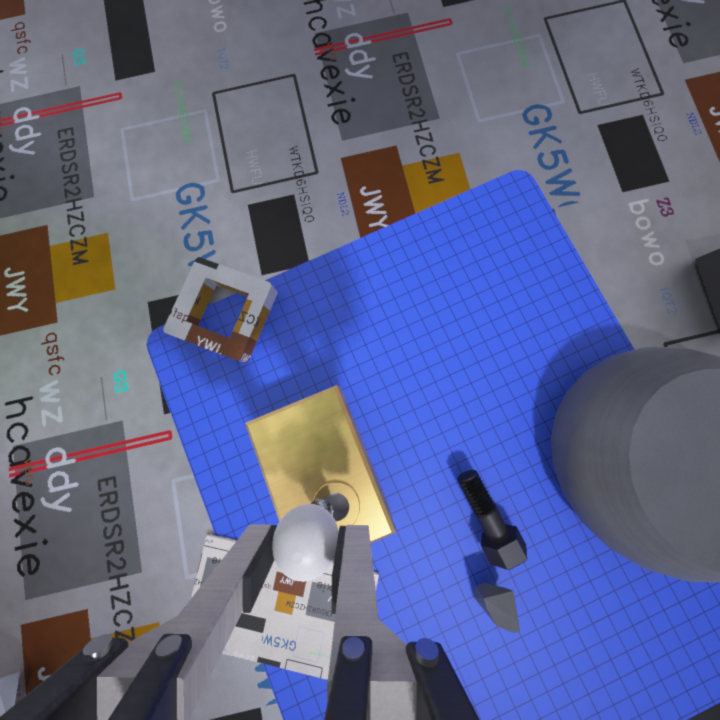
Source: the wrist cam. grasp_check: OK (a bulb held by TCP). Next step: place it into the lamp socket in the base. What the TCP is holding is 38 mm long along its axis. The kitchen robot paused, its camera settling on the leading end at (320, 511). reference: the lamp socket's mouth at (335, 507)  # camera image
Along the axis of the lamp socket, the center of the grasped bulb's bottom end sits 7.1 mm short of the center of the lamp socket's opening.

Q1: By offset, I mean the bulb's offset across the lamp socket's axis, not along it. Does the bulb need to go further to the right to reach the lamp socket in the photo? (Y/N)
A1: Y
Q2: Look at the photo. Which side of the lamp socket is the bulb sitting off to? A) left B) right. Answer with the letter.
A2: A
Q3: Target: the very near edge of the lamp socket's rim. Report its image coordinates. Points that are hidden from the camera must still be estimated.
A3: (340, 493)
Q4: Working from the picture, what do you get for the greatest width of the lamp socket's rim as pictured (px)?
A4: 29 px
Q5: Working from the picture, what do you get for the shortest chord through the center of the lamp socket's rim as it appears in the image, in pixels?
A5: 27 px
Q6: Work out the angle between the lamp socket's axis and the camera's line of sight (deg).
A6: 21°
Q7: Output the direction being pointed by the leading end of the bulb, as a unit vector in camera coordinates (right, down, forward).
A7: [0.06, 0.12, 0.99]
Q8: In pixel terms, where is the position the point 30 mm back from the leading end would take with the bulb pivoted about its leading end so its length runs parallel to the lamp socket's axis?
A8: (307, 545)
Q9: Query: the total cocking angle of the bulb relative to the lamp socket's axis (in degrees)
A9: 2°
